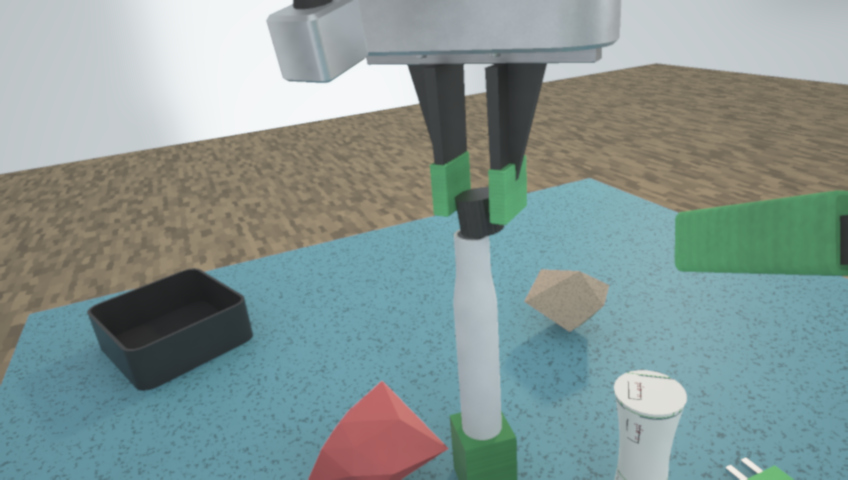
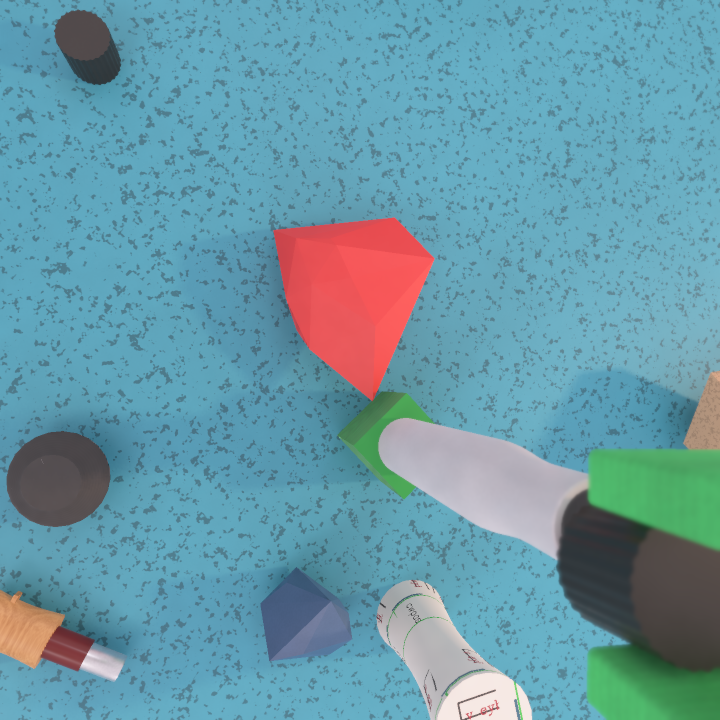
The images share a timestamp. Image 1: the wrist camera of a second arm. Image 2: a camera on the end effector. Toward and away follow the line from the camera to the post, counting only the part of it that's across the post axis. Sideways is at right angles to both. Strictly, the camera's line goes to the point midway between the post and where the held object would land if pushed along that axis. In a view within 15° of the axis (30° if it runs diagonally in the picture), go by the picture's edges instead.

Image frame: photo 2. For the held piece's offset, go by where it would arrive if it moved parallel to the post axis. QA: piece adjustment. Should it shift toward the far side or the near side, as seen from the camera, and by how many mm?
Near side, 3 mm

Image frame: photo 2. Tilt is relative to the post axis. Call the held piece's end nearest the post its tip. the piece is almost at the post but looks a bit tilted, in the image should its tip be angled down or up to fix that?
its tip should be angled up.

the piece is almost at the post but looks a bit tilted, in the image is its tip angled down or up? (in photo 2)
its tip is angled down.

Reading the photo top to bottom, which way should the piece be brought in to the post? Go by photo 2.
Toward the top

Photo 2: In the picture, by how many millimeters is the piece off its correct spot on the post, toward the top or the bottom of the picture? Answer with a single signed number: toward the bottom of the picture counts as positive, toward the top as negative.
+5 mm
